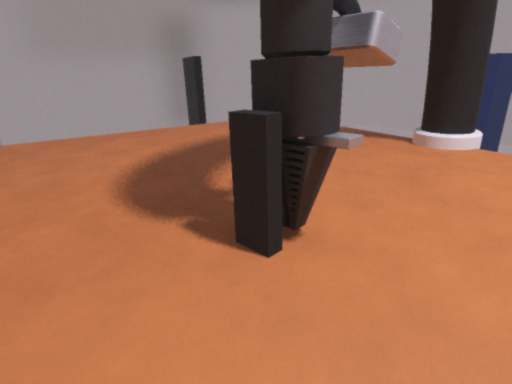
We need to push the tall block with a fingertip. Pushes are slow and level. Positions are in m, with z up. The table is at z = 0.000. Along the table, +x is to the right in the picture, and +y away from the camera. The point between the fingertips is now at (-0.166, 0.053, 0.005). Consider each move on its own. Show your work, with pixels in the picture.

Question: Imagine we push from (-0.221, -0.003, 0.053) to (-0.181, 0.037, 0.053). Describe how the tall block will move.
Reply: Center of mass: (256, 184)
Path: (199, 191) to (273, 167)
The push is 0.053 m up, and the edge of the base is 0.007 m past the center of mass.
Tipping takes table friction over about 0.1, and most tables have more.
Answer: It starts to tip over.

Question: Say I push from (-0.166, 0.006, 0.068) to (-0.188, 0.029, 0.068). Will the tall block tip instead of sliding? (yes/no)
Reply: Center of mass: (256, 184)
Path: (305, 154) to (261, 146)
The push is 0.068 m up, and the edge of the base is 0.015 m past the center of mass.
Tipping takes table friction over about 0.2, and most tables have more.
Answer: yes
